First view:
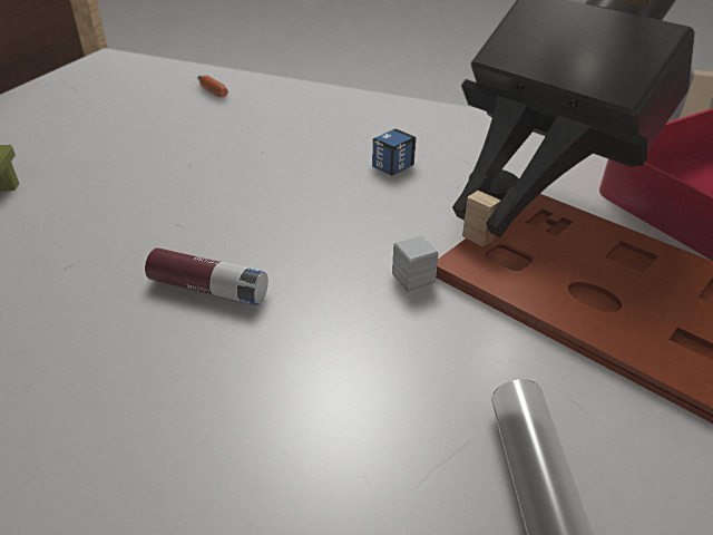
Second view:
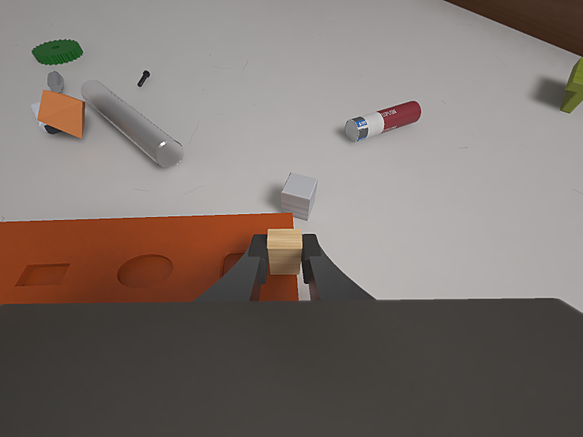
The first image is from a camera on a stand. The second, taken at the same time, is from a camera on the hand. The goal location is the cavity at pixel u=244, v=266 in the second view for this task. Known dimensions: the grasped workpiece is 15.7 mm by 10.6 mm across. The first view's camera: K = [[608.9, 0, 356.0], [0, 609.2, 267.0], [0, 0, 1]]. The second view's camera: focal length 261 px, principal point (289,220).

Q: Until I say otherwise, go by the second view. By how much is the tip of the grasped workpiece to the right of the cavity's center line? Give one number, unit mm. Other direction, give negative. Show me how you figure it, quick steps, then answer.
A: Tip at (284,265), cavity at (244,266)
Gap along the axis ≈ 1.5 mm
Pushed straight in, it lands at (284,266)
Its miss has a component of 40.0 px to the right
Scale that way ≈ 1.87 px/mm
Offset = 40.0 / 1.87 = 21.4 mm
Answer: 21.4
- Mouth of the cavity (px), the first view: (508,256)
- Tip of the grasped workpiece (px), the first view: (477,238)
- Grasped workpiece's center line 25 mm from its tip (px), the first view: (483,201)
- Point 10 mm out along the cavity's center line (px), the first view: (511,241)
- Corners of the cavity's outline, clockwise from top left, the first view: (482,254), (499,241), (534,257), (518,271)
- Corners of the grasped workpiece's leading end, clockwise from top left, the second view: (270,256), (299,256), (299,274), (269,274)
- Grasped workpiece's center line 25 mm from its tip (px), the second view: (284,240)
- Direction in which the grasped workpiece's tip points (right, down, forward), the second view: [-0.01, 0.59, 0.81]
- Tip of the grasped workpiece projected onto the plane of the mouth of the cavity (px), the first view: (477,240)
